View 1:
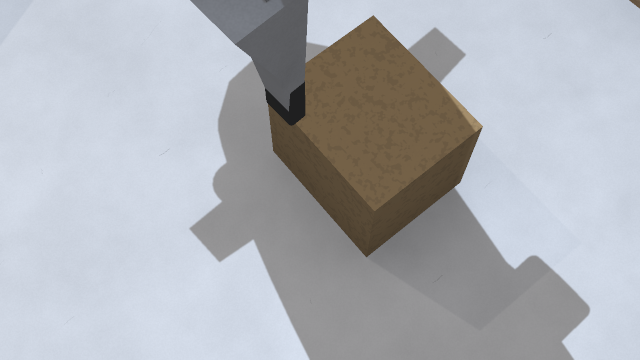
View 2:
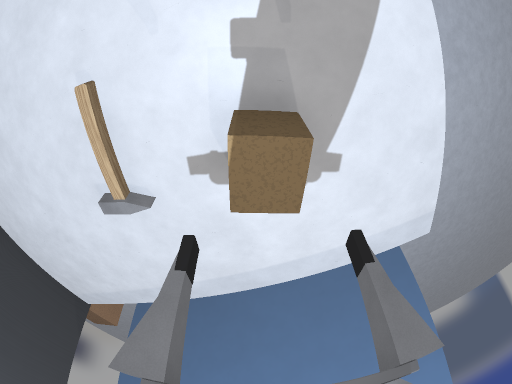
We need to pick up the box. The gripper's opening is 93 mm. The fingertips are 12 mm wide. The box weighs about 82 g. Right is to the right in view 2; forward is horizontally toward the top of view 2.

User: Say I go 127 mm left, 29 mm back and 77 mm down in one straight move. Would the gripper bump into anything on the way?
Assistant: No.
